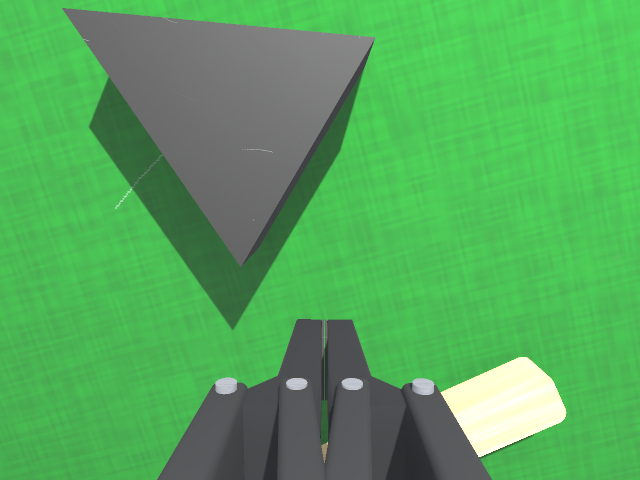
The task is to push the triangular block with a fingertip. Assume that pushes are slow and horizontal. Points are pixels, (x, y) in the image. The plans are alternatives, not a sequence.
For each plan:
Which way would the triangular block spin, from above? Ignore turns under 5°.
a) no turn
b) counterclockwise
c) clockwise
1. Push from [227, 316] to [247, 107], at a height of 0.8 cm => b
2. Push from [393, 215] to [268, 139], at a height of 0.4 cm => a
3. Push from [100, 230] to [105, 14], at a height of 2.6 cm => c
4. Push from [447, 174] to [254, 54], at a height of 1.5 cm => b
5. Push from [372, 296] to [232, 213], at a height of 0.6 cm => c
